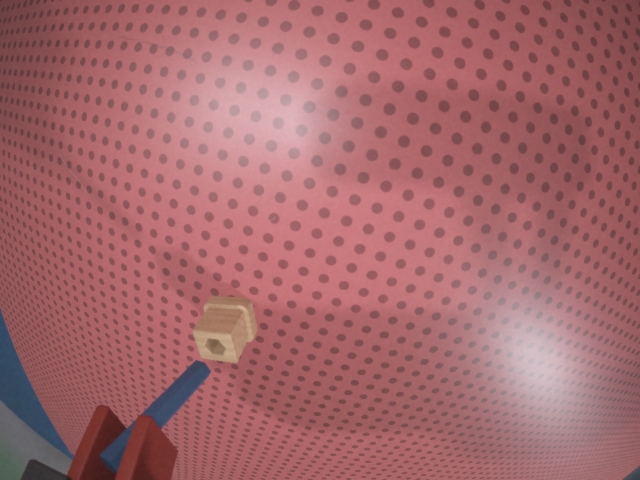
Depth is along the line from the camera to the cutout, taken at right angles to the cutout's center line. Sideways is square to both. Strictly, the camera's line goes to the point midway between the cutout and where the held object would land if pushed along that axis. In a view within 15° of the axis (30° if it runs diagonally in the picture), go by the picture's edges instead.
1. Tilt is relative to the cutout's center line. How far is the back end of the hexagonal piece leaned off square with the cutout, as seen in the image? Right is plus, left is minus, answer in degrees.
-11°
